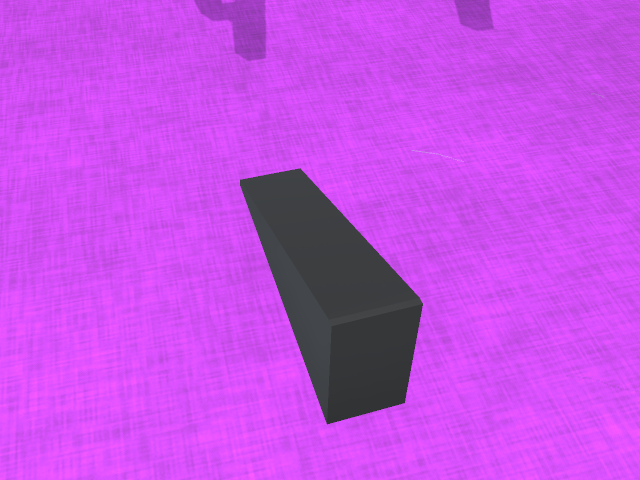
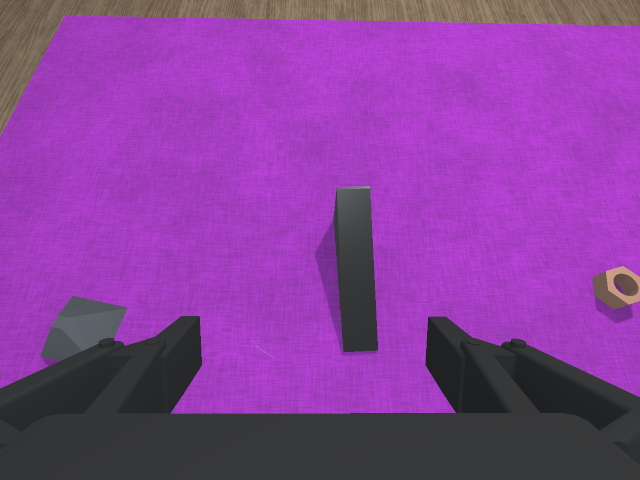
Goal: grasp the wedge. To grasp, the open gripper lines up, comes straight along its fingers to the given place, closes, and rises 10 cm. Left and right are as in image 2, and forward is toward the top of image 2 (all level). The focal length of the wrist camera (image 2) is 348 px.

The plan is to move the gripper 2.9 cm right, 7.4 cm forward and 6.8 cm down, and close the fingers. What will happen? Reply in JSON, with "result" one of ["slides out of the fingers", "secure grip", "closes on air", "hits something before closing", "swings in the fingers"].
{"result": "secure grip"}
